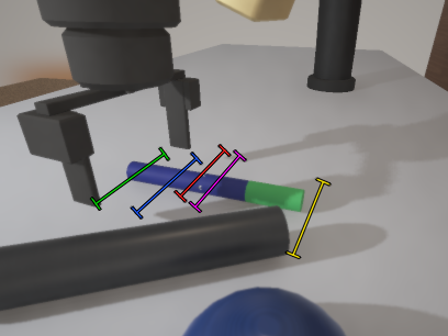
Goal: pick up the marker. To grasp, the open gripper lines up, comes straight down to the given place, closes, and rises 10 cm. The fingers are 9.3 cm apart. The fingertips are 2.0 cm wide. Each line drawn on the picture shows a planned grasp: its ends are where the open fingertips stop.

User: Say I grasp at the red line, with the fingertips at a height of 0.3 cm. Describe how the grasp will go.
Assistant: It's held firmly, and lifts cleanly.
